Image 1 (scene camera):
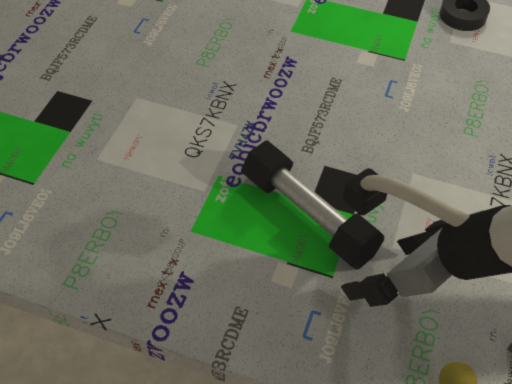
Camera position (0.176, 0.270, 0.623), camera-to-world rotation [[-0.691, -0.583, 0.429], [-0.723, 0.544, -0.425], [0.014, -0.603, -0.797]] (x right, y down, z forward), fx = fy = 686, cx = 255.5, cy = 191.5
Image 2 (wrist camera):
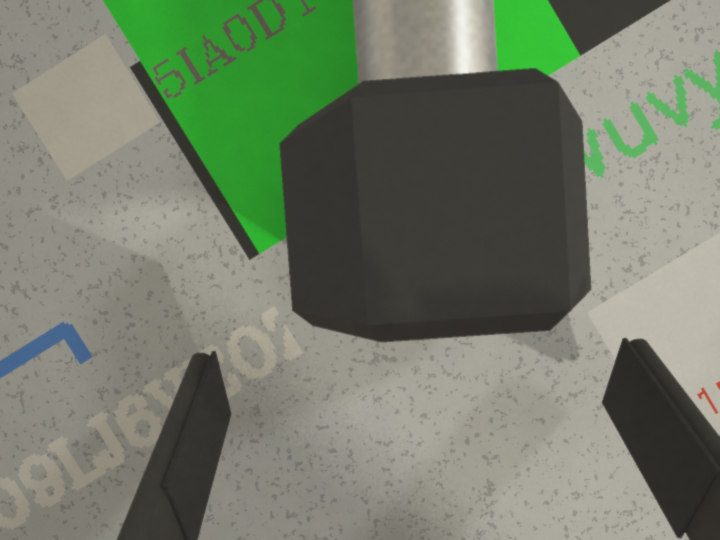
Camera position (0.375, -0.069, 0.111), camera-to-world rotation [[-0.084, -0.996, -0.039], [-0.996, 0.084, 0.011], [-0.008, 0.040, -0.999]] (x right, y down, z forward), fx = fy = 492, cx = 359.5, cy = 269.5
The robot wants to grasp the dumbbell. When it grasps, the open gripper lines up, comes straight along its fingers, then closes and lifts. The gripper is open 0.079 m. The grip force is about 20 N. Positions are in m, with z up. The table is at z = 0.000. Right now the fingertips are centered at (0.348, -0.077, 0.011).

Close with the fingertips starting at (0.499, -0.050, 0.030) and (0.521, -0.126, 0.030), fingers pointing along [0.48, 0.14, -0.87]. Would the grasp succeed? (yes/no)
no
